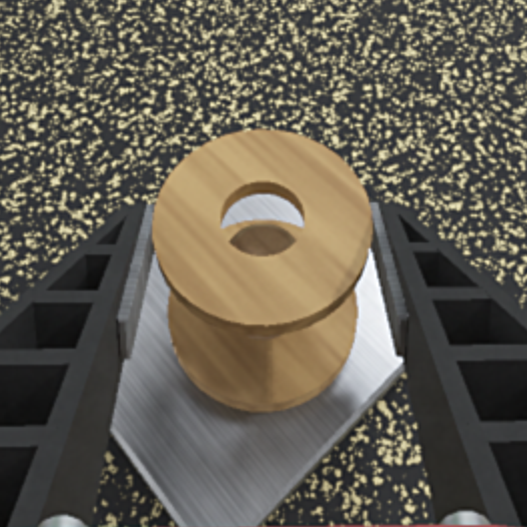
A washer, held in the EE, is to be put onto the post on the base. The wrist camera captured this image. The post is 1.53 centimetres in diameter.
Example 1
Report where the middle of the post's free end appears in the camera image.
(262, 252)
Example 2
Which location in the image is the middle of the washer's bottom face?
(262, 230)
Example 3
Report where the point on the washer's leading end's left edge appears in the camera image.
(155, 231)
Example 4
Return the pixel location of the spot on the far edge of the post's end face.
(262, 226)
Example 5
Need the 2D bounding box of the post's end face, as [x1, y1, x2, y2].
[233, 226, 291, 279]
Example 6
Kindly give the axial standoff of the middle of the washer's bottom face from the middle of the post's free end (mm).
8
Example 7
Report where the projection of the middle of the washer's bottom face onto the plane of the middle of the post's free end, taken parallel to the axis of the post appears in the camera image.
(262, 252)
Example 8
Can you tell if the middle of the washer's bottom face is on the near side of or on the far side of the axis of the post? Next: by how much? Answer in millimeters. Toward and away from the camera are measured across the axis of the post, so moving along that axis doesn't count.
0 mm
